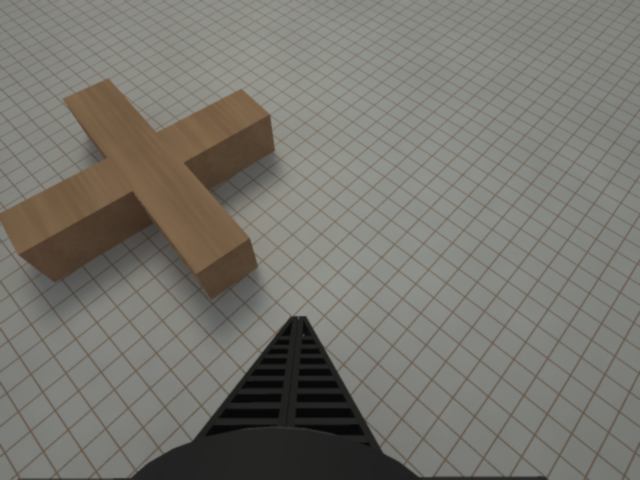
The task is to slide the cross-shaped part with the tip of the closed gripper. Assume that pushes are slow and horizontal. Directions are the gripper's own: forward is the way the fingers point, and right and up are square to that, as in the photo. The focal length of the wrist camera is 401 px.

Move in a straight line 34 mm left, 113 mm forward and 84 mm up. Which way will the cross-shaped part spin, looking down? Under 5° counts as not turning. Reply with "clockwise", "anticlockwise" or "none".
anticlockwise

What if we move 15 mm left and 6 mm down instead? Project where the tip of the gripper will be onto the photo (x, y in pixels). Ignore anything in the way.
(262, 334)

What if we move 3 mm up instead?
(298, 315)

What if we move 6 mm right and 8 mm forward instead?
(314, 311)
